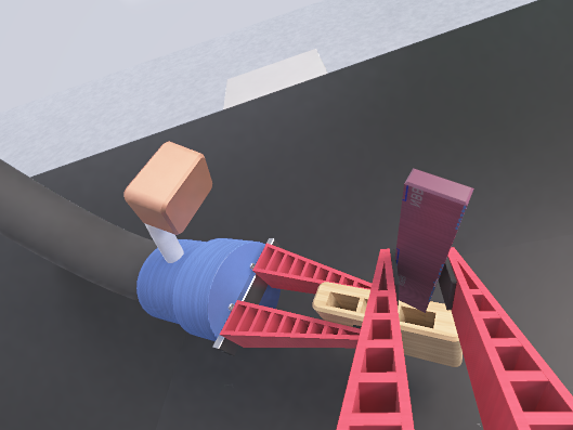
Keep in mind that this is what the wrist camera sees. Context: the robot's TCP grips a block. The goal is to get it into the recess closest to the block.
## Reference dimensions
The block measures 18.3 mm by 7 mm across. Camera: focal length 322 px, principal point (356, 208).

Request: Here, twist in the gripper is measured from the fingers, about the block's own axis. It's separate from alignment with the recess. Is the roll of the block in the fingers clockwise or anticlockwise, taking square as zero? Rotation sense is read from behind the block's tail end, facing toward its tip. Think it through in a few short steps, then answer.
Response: Across its tip, its midline runs from (394, 291) to (426, 306)
Square in the fingers, that would run from (392, 299) to (427, 298)
So it's rolled about 28° clockwise
Final answer: clockwise
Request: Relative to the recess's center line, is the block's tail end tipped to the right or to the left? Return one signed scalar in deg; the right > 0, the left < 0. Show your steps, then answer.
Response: Tip at (410, 298)
50 mm back along its center line: (423, 247)
If it were straight, that would be at (395, 246)
The difference has a component of 26.4 px to the right
At about 2.69 px/mm, that's 26.4 / 2.69 = 9.8 mm
Its tail end leans asin(9.8 / 50) = 11° that way, so its tip points to the left
Final answer: 11
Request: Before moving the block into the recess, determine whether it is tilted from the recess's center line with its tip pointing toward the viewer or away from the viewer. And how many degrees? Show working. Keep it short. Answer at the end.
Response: Tip at (410, 298)
50 mm back along its center line: (423, 247)
If it were straight, that would be at (395, 246)
The difference has a component of 6.8 px toward the viewer
At about 2.3 px/mm, that's 6.8 / 2.3 = 3.0 mm
Its tail end leans asin(3.0 / 50) = 3° that way, so its tip points away from the viewer
Final answer: 3 degrees away
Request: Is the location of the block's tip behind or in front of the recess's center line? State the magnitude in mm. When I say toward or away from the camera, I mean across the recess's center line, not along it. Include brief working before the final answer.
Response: Tip at (410, 298), recess at (416, 316)
Gap along the axis ≈ 30.5 mm
Pushed straight in, it lands at (416, 320)
Its miss has a component of 3.2 px toward the viewer
Scale that way ≈ 1.77 px/mm
Offset = 3.2 / 1.77 = 1.8 mm
Final answer: 1.8 mm in front
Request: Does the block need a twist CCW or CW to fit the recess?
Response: It needs an 11° twist CCW.
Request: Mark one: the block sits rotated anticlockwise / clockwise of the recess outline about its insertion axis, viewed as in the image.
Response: clockwise
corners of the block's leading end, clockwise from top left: (396, 286), (428, 301), (424, 311), (392, 296)
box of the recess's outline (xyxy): [397, 305, 436, 328]
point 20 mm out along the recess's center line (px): (412, 303)
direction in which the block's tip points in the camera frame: [0.04, 0.60, 0.80]
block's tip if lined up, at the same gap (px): (410, 295)
